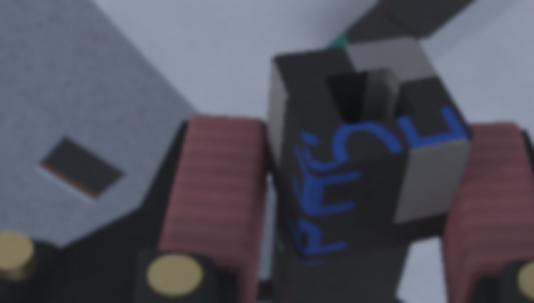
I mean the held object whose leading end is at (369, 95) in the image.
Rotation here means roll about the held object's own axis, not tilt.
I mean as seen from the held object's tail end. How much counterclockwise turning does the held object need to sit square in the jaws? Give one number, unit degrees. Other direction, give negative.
18

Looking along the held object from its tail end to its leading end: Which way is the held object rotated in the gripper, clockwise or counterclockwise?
clockwise
